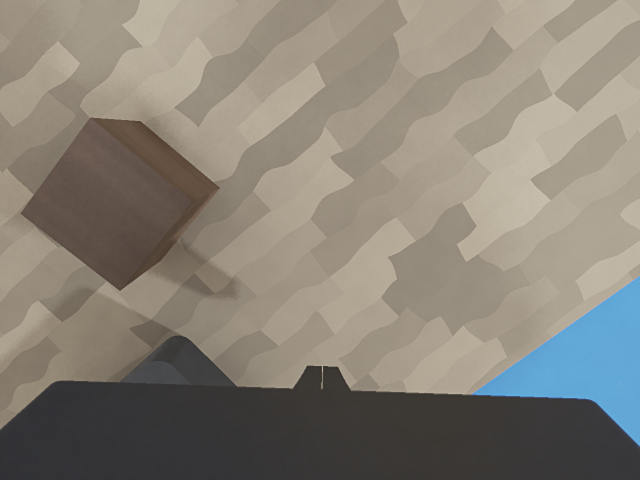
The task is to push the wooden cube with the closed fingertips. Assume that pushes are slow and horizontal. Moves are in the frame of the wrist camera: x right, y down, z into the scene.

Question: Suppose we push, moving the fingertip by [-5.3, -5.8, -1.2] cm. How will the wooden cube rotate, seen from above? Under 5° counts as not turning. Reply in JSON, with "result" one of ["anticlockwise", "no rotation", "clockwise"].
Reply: {"result": "anticlockwise"}
